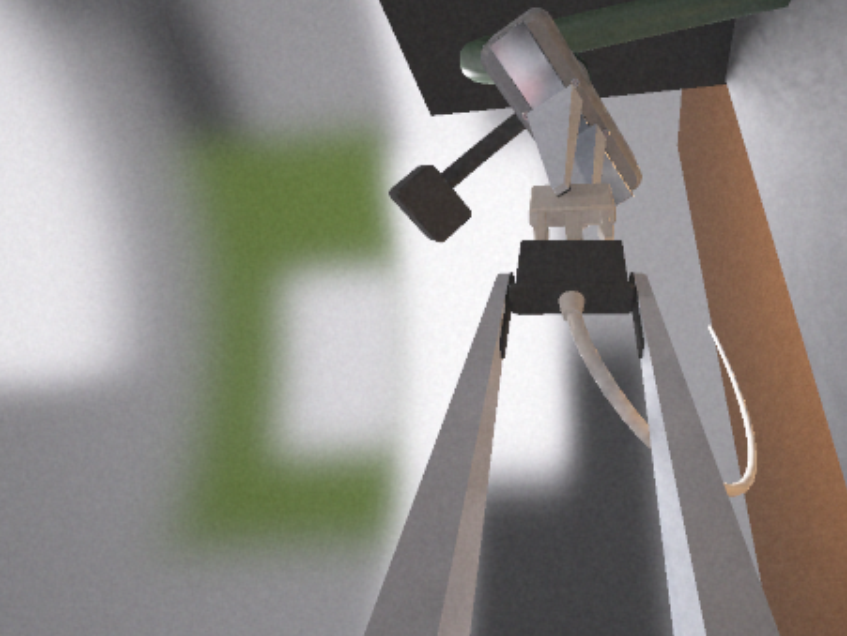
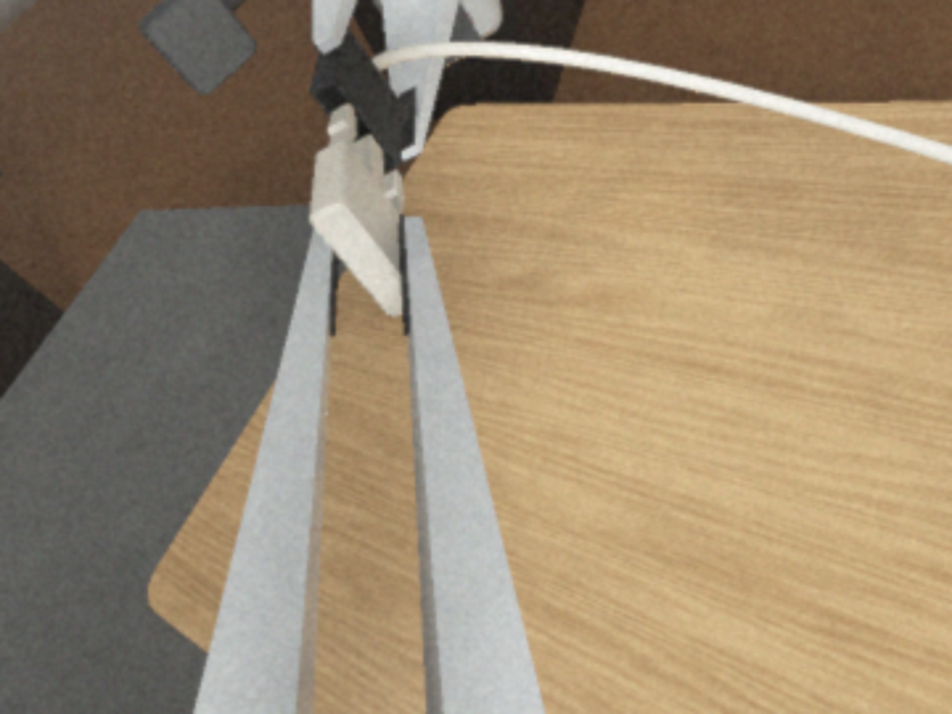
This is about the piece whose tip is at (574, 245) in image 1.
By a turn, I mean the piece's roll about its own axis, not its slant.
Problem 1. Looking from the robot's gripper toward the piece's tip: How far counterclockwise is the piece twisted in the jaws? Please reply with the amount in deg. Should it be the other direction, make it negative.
31.1

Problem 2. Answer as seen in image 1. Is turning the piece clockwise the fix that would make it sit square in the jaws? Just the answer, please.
No
